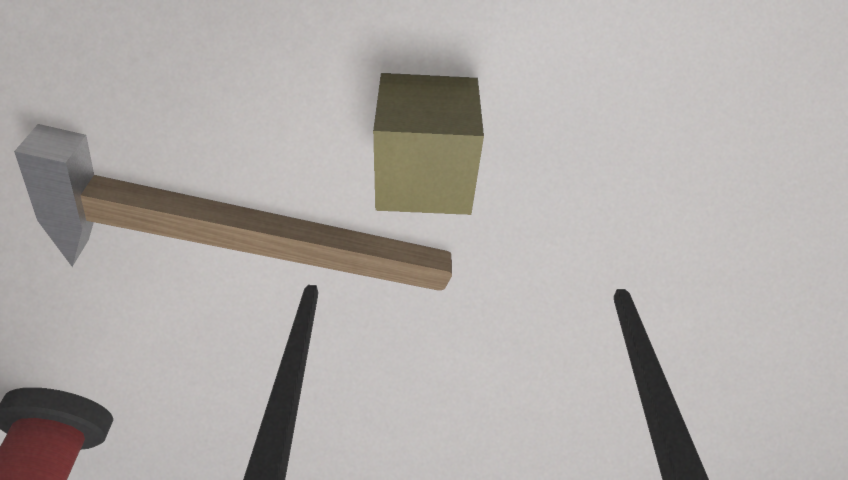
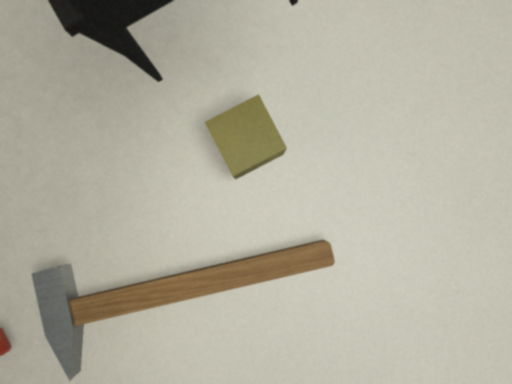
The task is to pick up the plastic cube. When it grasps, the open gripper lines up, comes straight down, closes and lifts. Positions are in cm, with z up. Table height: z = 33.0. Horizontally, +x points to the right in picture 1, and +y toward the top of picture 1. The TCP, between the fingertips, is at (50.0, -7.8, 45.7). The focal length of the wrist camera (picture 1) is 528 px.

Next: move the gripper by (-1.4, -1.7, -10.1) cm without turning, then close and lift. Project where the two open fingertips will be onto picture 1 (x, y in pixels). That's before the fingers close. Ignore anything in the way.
(327, 115) and (511, 117)

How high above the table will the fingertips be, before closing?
2.5 cm

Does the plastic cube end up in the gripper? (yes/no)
yes
